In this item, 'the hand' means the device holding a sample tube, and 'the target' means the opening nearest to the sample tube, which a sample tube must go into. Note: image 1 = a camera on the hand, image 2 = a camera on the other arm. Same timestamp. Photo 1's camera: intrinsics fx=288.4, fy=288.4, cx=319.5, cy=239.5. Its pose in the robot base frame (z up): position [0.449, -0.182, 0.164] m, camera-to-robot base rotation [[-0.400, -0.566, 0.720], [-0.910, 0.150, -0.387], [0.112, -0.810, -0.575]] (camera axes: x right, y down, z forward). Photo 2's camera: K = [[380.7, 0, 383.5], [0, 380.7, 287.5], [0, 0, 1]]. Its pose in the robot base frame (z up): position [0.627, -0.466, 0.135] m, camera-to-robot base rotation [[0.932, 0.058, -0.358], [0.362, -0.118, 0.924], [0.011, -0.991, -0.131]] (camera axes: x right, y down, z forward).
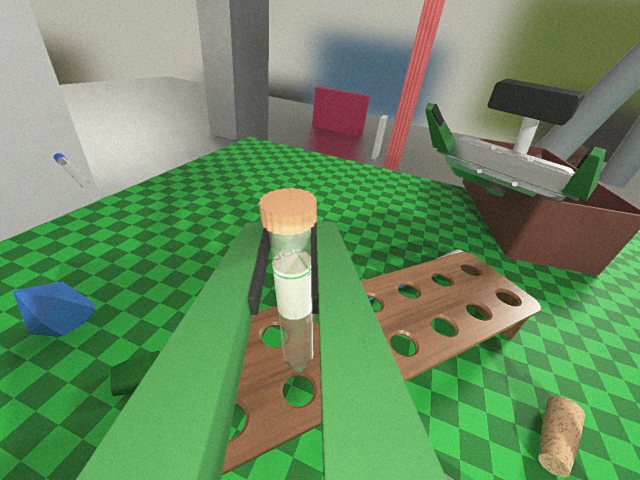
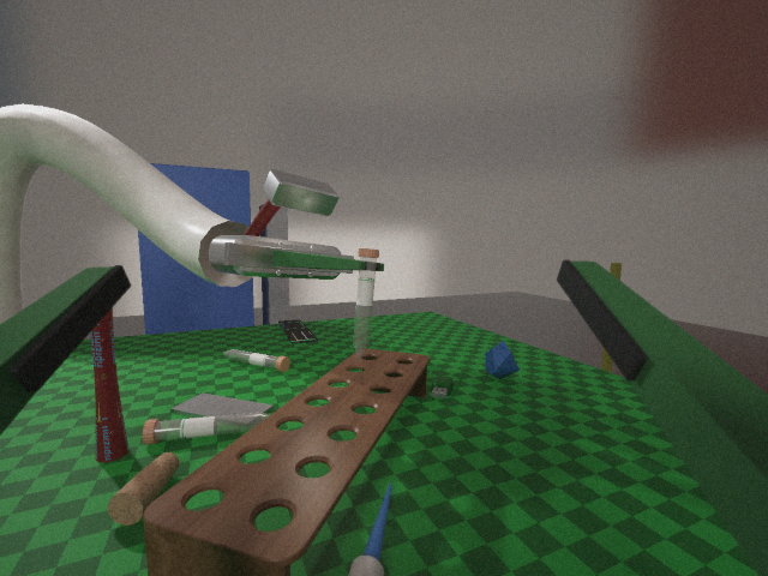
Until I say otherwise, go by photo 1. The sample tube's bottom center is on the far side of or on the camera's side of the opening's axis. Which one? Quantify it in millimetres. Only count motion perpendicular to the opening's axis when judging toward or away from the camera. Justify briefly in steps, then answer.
Photo 1: bottom at [299, 369], opening at [298, 388]
Photo 2: bottom at [359, 358], opening at [355, 368]
Let g be the gap along the axis, d the offset away from photo 1's camera, and s the offset to the right in photo 1
s ≈ -0.7 mm
In photo 1 it looks 7.5 mm out along the axis: 0.46 g + 0.89 d = 7.5
In photo 2 it looks 7.1 mm out along the axis: 0.94 g - 0.27 d - 0.2 s = 7.1
Solving: g = 8.6 mm, d = 4.0 mm
Answer: Far side, 4.0 mm
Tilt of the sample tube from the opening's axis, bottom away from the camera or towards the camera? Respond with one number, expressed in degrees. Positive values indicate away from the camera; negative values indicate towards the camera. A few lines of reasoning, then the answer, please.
Bottom at [299, 369]
50 mm back along its center line: [293, 286]
If it were straight, that would be at [310, 286]
The difference has a component of 1.0 px towards the camera
At about 2.13 px/mm, that's 1.0 / 2.13 = 0.5 mm
Its rear end leans asin(0.5 / 50) = 1° that way, so its bottom points away from the camera
Answer: 1
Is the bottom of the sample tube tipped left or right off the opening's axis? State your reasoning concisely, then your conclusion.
Bottom at [299, 369]
50 mm back along its center line: [293, 286]
If it were straight, that would be at [310, 286]
The difference has a component of 16.1 px left
At about 2.98 px/mm, that's 16.1 / 2.98 = 5.4 mm
Its rear end leans asin(5.4 / 50) = 6° that way, so its bottom points right
Answer: Right
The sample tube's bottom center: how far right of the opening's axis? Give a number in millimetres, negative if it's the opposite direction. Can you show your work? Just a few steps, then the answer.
Bottom at [299, 369], opening at [298, 388]
Gap along the axis ≈ 8.5 mm
Pushed straight in, it lands at [298, 379]
Its miss has a component of 1.5 px left
Scale that way ≈ 2.24 px/mm
Offset = 1.5 / 2.24 = 0.7 mm
Answer: -0.7
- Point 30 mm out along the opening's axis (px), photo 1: [303, 348]
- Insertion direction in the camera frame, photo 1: [-0.11, 0.81, 0.58]
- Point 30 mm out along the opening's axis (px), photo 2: [356, 329]
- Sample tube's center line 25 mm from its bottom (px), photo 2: [362, 325]
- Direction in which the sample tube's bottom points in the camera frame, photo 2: [-0.09, 0.99, 0.05]
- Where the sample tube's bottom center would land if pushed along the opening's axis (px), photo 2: [359, 369]
